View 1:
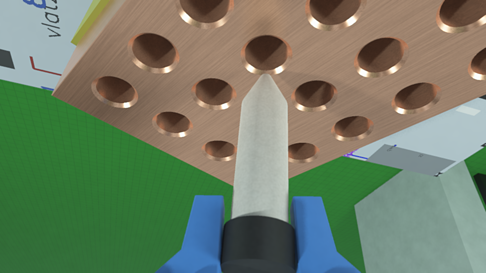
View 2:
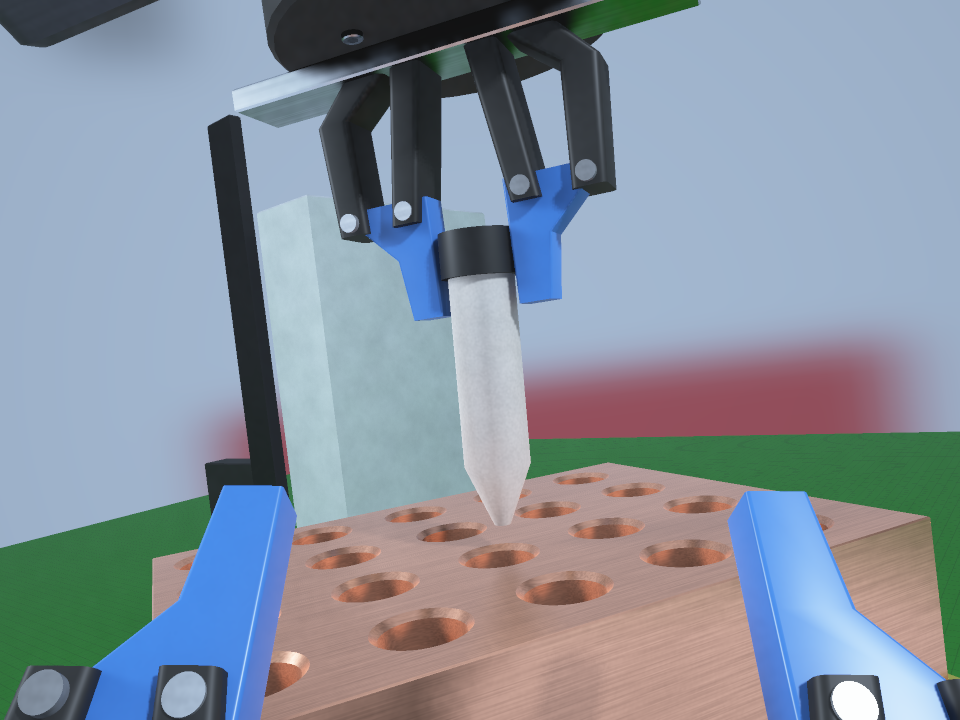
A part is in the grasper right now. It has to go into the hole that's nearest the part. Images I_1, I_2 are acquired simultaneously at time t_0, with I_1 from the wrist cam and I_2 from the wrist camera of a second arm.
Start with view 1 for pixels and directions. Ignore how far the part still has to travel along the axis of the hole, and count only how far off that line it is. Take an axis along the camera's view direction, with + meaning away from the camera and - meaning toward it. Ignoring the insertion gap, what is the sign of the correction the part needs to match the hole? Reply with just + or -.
-
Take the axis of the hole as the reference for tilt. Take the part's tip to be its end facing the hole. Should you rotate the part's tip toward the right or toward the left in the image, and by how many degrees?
Toward the left, 2°
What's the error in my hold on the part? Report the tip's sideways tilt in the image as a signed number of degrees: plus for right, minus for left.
2°
